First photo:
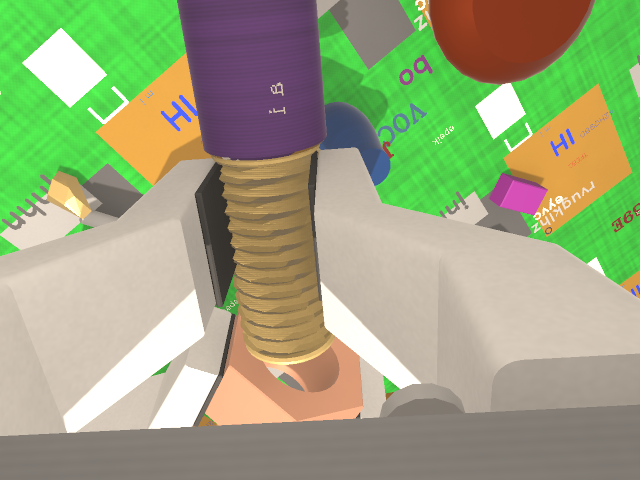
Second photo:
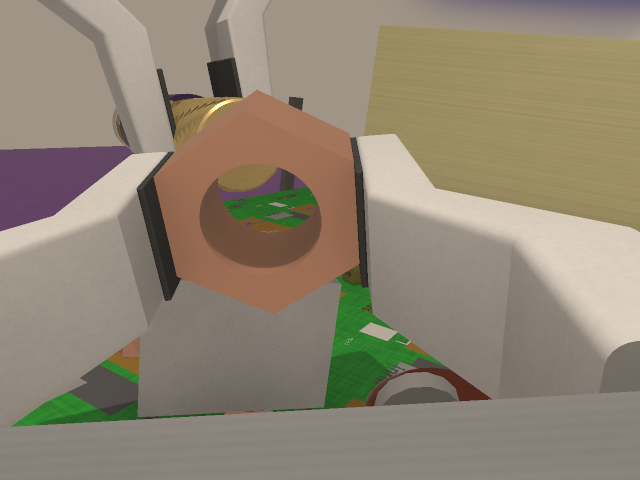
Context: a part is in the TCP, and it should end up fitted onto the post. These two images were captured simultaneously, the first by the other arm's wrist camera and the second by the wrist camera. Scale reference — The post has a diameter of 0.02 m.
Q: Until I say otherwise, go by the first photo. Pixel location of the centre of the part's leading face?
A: [300, 355]
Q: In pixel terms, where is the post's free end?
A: [290, 337]
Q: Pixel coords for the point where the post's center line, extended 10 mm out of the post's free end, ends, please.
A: [295, 374]
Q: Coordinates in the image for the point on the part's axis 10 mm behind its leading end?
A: [283, 382]
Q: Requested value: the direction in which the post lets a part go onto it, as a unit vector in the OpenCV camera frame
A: [-0.08, -0.90, -0.43]
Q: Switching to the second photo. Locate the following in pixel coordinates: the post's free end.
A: [241, 146]
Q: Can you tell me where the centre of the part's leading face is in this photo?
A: [269, 185]
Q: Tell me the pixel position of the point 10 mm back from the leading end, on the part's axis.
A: [264, 205]
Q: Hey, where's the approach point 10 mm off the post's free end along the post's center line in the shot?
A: [259, 150]
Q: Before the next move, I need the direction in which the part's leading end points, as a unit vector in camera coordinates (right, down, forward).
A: [0.01, -0.45, 0.89]
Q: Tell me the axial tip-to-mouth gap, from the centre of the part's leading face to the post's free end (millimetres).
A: 10
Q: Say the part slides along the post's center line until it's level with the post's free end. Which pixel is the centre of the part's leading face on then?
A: [251, 178]
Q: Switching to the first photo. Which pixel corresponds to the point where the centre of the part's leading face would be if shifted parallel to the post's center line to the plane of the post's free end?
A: [295, 318]
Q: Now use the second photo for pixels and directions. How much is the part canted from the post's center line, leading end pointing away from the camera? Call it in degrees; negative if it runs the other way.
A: 23
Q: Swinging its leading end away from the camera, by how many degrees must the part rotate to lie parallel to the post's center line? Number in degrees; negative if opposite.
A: -23
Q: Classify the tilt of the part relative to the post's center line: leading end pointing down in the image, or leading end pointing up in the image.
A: Up
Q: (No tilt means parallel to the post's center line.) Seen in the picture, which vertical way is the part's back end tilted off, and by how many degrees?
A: Down, 20°
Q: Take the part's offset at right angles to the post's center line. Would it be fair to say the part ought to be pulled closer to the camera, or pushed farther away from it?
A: pulled
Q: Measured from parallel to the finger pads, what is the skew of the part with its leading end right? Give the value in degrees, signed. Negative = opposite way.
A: 0
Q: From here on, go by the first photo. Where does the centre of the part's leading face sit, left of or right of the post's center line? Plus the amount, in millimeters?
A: 2 mm right
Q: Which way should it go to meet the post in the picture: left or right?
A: Left
